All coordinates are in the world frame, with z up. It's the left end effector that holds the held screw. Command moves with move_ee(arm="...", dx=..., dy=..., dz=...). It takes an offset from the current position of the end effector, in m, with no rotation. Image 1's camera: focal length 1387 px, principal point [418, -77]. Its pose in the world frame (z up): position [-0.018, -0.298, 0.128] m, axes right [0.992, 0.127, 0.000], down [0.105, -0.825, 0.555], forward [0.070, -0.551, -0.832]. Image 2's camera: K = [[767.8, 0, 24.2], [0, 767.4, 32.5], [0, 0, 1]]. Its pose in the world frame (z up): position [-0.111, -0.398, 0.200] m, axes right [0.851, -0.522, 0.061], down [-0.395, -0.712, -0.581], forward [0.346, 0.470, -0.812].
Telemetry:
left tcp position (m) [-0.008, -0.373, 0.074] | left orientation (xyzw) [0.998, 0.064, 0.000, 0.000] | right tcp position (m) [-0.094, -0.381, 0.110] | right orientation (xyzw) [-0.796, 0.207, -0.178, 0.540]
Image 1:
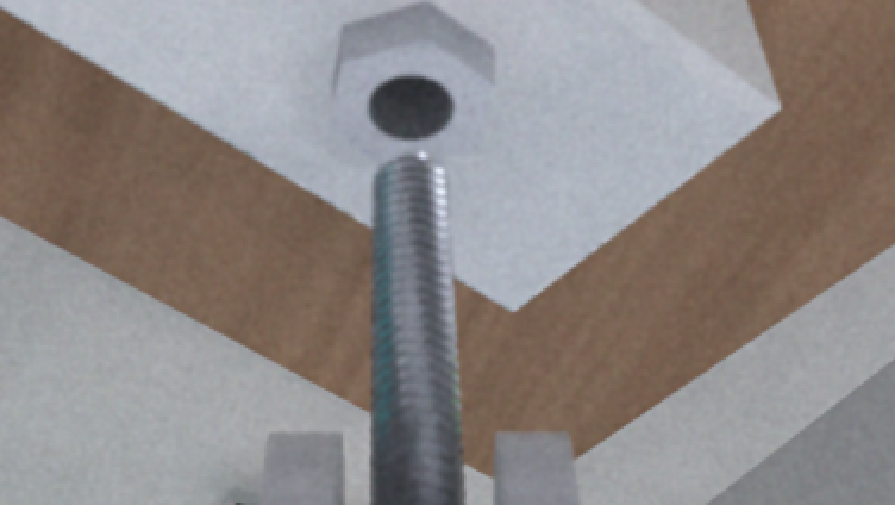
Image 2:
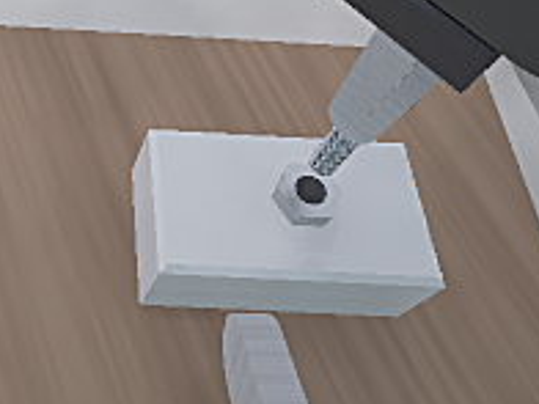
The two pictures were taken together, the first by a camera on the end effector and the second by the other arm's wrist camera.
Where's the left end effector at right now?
[-0.008, -0.373, 0.074]
